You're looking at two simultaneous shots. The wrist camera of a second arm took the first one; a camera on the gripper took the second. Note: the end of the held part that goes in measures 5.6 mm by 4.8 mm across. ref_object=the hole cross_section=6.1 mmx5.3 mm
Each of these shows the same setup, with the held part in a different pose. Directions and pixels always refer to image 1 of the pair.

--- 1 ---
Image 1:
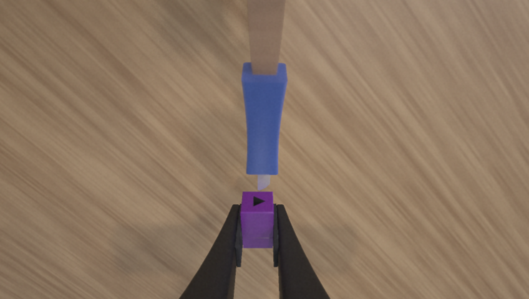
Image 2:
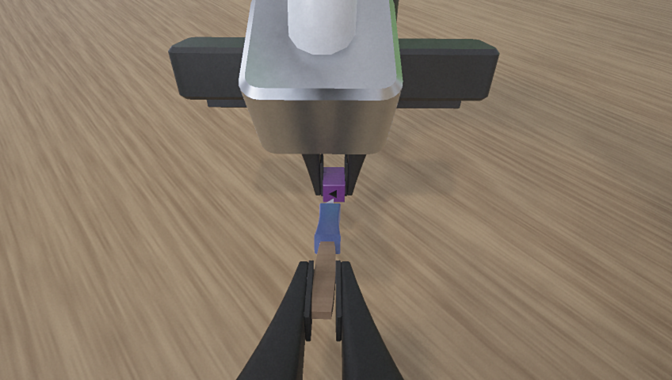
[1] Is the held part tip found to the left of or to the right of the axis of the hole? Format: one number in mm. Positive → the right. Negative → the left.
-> 1.9
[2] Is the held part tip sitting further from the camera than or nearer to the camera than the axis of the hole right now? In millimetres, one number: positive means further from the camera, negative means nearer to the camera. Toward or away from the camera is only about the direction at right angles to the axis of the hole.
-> 1.1

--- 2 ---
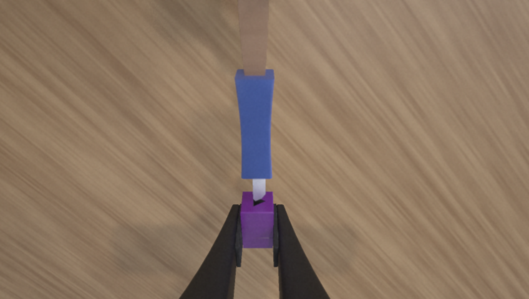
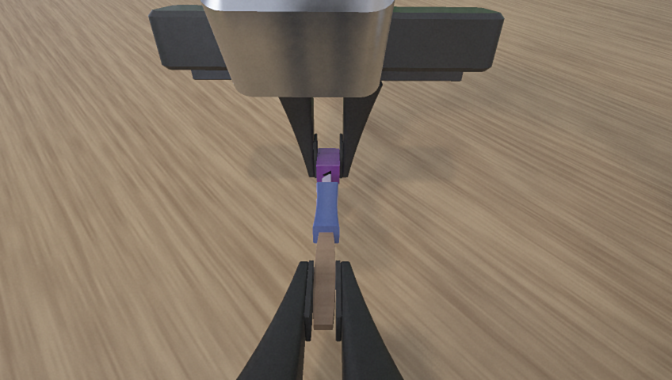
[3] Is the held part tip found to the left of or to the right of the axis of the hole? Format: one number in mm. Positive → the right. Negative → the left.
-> 0.1
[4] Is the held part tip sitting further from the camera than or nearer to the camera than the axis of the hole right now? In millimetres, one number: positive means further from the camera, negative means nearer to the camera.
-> 0.0

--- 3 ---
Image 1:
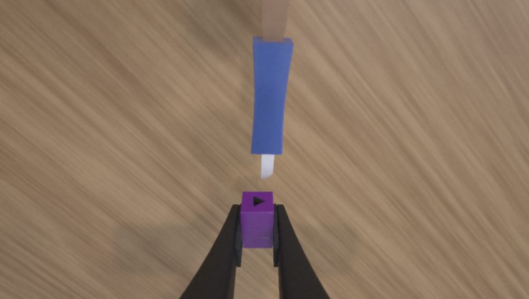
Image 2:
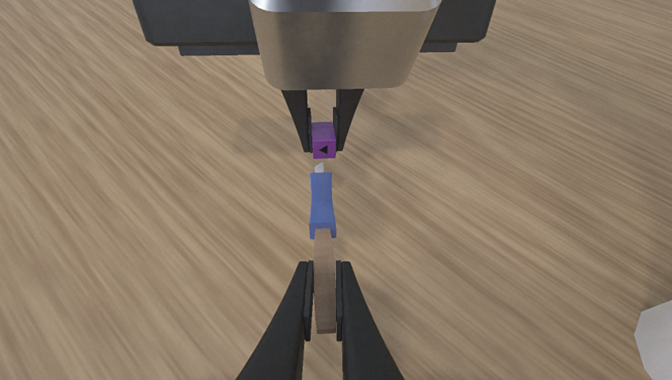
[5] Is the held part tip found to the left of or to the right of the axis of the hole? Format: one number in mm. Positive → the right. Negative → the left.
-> 3.0
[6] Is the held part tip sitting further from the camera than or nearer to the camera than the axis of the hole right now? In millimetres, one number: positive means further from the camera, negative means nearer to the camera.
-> 2.9

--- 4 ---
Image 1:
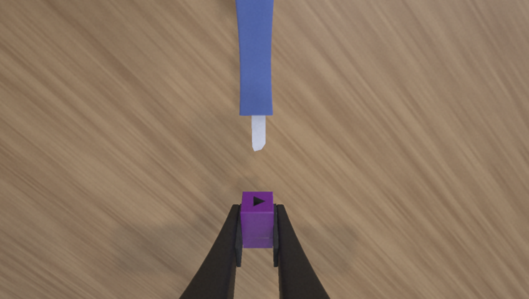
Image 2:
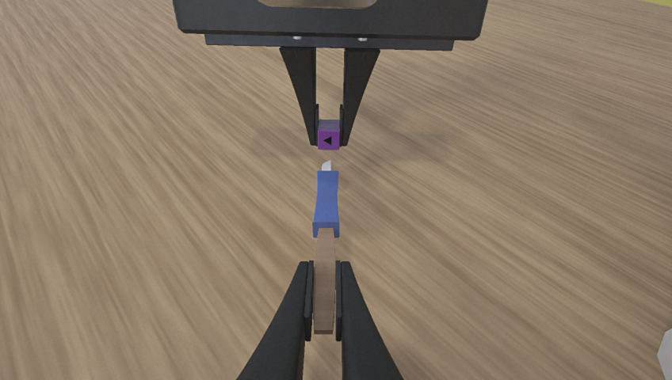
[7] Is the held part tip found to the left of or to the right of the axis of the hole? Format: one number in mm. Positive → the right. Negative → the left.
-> 0.2
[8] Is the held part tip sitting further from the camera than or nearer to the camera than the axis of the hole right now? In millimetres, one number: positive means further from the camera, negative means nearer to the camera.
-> 3.8
